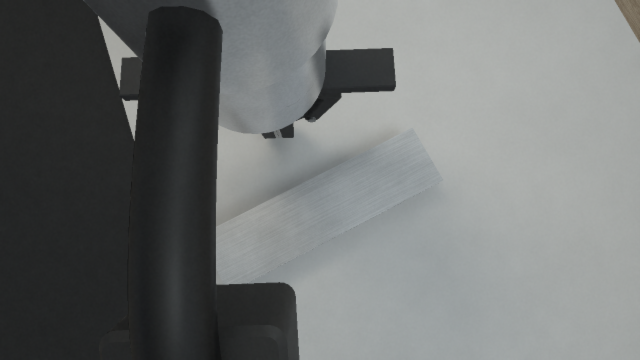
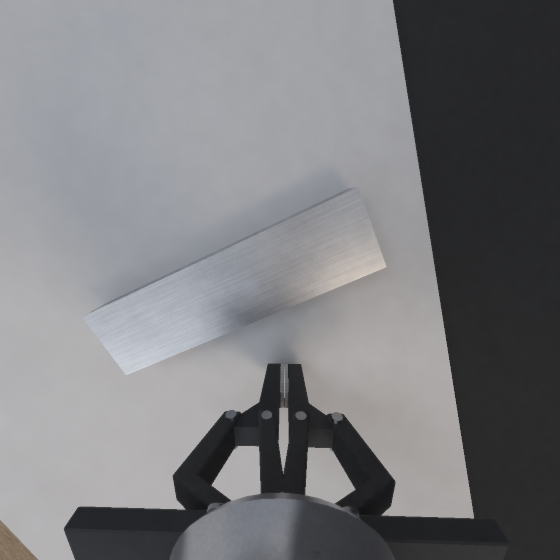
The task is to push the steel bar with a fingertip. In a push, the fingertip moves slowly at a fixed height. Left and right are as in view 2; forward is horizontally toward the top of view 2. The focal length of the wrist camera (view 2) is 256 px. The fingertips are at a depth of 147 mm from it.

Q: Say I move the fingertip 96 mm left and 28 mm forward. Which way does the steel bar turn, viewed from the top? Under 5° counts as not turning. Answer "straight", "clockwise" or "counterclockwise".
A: clockwise

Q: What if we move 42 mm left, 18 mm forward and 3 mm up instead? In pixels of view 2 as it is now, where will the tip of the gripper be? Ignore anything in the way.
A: (207, 345)

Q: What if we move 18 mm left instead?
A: (252, 370)
